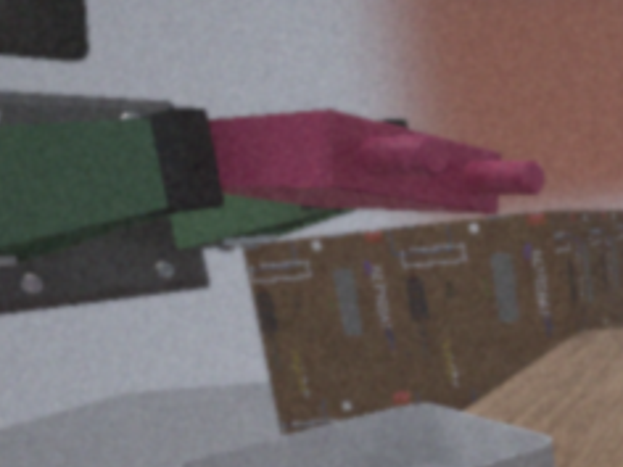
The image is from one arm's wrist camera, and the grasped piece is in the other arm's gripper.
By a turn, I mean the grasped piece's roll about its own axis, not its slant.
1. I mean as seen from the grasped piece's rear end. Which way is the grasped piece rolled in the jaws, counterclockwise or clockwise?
counterclockwise
